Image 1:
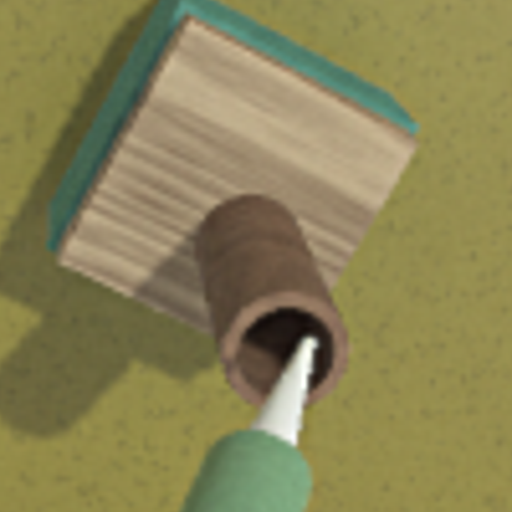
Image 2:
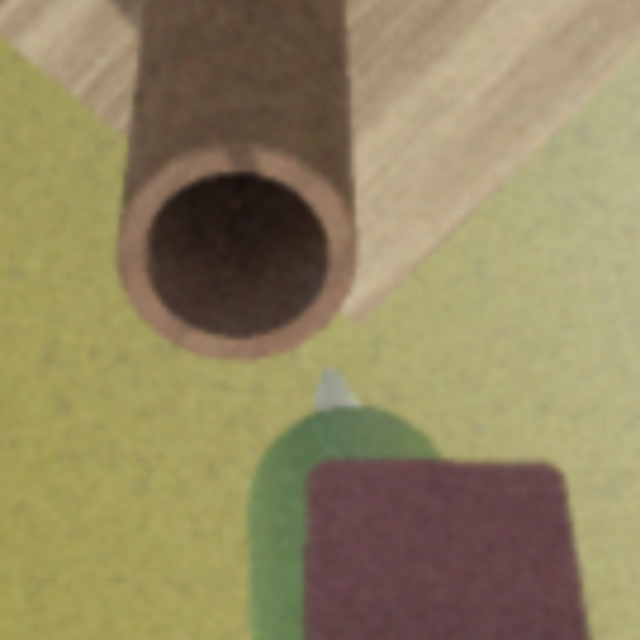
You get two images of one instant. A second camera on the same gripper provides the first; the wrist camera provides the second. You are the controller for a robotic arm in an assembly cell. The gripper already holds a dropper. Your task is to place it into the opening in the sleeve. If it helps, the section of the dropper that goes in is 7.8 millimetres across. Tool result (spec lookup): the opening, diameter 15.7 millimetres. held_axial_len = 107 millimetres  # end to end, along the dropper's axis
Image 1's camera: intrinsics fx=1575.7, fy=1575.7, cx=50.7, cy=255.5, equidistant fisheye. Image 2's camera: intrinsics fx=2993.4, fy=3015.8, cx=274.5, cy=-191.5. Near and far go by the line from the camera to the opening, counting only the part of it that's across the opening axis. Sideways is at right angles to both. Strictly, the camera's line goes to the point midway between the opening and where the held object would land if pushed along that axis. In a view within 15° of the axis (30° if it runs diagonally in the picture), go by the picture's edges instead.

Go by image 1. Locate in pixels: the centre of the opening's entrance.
[286, 354]
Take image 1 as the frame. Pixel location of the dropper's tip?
[309, 341]
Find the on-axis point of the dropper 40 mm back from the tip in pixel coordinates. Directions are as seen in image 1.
[256, 477]
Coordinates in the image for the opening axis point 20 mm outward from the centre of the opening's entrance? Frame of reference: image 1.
[304, 407]
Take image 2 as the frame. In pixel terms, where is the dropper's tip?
[330, 377]
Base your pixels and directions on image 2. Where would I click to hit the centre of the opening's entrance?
[236, 255]
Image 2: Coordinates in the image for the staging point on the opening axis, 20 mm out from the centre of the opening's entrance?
[232, 377]
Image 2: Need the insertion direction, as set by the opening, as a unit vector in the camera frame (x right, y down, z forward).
[0.00, -0.33, 0.94]
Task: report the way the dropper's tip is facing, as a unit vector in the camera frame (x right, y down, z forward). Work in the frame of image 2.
[-0.02, -0.03, 1.00]
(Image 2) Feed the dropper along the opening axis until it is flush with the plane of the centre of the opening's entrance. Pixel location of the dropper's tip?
[328, 287]
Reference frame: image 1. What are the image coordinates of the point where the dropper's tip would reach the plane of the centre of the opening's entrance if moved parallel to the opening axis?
[295, 305]
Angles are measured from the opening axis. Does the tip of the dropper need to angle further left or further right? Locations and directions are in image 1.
Further left
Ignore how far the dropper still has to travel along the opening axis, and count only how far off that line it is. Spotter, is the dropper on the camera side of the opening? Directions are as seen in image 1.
Yes
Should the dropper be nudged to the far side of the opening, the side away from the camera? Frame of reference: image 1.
Yes
